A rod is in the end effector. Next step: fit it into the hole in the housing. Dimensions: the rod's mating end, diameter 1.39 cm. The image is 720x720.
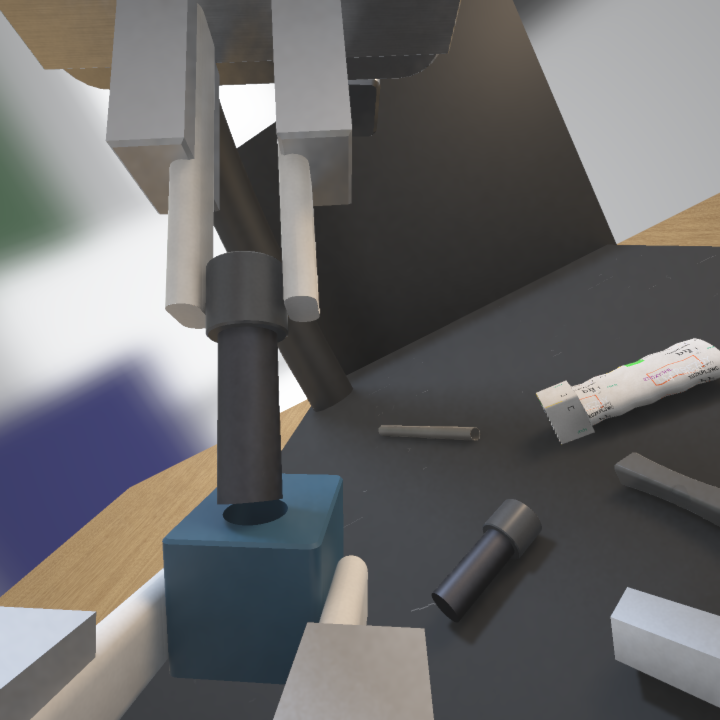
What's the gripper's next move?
Swing the rod's back end 20.8° towards the camera, pivoting on its tip. Move the rod 1 mm right and 2 mm away from the camera. Then guide it straight in.
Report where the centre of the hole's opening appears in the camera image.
[255, 510]
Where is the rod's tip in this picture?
[250, 501]
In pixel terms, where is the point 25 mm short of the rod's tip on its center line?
[248, 388]
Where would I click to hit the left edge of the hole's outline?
[222, 514]
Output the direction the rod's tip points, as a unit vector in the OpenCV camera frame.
[0.08, 0.96, -0.25]
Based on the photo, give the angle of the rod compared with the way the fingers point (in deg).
0.0
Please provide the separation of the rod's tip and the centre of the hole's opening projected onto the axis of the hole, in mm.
3
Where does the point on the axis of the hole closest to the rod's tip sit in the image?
[255, 496]
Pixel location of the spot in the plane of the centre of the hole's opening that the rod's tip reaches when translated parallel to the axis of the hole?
[251, 515]
